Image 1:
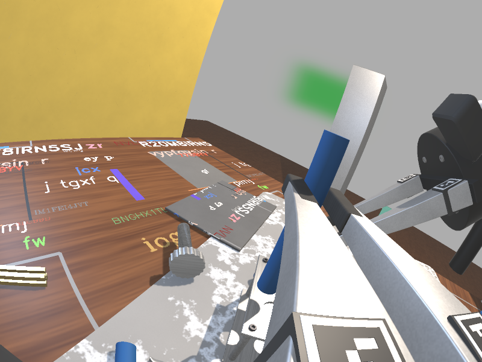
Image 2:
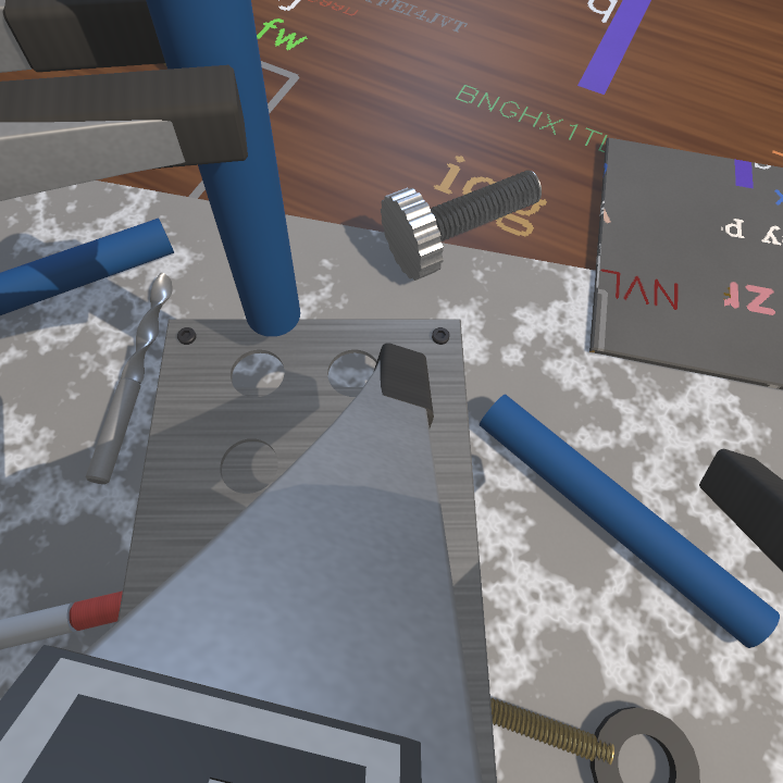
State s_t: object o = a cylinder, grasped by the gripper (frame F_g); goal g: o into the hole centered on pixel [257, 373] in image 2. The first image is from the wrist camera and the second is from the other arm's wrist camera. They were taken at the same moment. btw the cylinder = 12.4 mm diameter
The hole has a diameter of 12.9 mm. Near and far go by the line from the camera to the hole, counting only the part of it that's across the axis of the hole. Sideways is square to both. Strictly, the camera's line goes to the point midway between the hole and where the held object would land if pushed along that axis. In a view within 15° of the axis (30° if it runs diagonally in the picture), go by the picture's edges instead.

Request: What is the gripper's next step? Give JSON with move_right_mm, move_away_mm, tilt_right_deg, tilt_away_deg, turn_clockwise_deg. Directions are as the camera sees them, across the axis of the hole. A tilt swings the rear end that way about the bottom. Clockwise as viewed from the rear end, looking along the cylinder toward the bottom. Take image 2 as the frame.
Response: {"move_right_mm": -7.7, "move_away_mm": -6.9, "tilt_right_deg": -1, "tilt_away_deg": 0, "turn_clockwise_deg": 0}
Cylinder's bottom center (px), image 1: [267, 286]
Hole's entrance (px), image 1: [272, 309]
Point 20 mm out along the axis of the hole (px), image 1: [286, 288]
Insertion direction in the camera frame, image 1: [-0.30, 0.89, 0.34]
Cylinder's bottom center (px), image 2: [273, 313]
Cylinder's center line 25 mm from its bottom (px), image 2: [256, 241]
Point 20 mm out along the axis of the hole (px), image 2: [240, 329]
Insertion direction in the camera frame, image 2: [-0.03, 0.43, 0.90]
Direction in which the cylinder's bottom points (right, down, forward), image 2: [-0.05, 0.43, 0.90]
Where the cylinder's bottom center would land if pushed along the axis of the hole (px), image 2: [280, 340]
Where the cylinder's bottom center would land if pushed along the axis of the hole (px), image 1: [259, 299]

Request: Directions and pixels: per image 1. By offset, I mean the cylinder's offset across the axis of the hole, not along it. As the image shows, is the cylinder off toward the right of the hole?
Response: No

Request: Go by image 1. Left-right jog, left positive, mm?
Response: -10 mm
